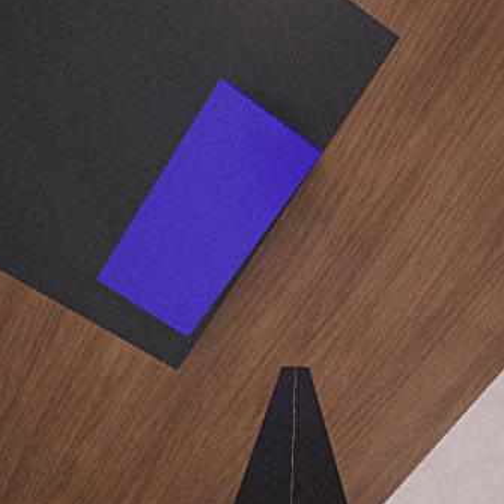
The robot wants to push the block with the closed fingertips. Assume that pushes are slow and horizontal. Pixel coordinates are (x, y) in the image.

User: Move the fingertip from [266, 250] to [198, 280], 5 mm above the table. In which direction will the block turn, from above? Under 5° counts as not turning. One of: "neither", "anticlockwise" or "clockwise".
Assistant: clockwise
